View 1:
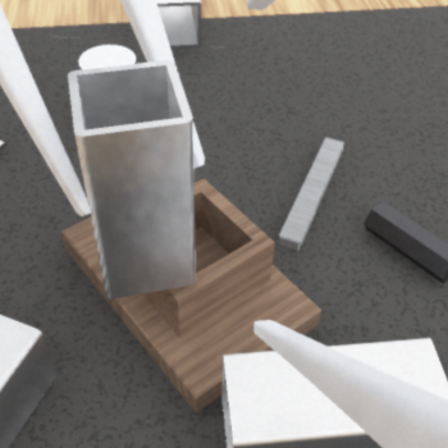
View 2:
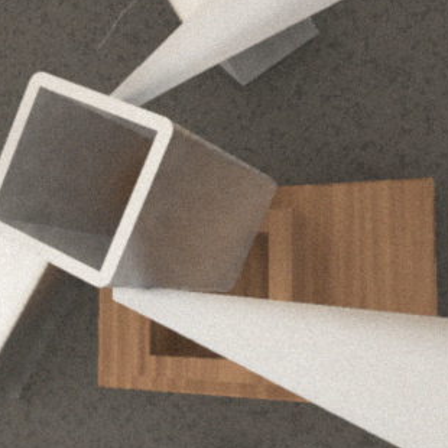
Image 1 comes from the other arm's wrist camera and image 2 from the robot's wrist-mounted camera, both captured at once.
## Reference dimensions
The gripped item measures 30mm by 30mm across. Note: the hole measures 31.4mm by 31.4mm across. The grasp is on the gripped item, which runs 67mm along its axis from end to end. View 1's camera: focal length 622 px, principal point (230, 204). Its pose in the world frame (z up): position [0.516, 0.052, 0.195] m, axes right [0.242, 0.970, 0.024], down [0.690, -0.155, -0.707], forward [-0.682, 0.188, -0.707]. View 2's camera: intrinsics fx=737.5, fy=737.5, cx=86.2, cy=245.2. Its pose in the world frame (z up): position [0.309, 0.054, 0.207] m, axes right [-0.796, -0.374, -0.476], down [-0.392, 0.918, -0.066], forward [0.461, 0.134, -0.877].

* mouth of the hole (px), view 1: (192, 233)
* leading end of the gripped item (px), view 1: (145, 257)
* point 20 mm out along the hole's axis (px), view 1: (190, 194)
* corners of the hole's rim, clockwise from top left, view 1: (131, 227), (200, 191), (253, 240), (181, 282)
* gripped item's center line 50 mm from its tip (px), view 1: (133, 145)
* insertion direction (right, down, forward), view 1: [-0.02, 0.71, 0.71]
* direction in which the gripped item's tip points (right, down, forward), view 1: [-0.02, 0.71, 0.71]
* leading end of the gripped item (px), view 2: (201, 215)
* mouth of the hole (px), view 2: (206, 295)
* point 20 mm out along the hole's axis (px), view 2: (177, 295)
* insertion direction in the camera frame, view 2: [0.48, 0.07, 0.88]
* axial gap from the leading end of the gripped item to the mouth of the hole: 1.9 mm
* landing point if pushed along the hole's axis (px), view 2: (203, 216)
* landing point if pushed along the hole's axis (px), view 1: (146, 261)

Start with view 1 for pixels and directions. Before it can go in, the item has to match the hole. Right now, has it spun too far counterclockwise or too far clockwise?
clockwise

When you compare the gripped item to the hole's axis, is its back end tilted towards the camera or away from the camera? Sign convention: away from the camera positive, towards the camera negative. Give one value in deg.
0

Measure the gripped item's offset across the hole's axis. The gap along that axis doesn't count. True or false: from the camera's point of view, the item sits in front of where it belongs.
True

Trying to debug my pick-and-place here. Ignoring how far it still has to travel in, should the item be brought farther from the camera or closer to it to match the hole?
Farther

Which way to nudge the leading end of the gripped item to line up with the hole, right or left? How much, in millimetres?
right, 16.7 mm

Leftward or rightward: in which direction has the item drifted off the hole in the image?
Leftward

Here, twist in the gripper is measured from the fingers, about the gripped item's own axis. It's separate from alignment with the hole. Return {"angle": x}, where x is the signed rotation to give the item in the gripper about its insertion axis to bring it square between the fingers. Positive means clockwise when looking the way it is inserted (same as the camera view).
{"angle": -25}

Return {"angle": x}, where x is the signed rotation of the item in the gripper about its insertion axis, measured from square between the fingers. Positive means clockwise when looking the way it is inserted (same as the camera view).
{"angle": 25}
